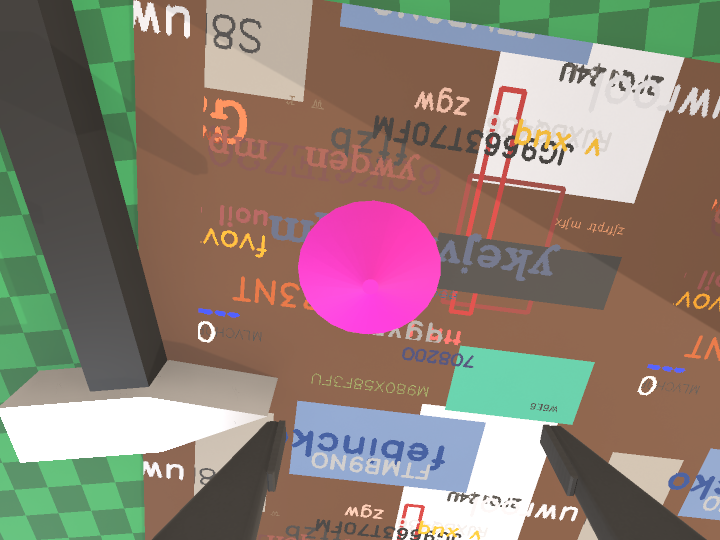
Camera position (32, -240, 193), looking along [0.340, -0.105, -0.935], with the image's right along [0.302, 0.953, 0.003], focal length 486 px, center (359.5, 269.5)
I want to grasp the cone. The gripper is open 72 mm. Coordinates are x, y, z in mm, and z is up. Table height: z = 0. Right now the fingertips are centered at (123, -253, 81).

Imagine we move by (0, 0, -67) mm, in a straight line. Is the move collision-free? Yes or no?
Yes

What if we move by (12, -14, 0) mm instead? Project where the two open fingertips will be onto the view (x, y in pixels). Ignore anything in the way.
(254, 472) and (500, 476)

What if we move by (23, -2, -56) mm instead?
(321, 383) and (498, 386)
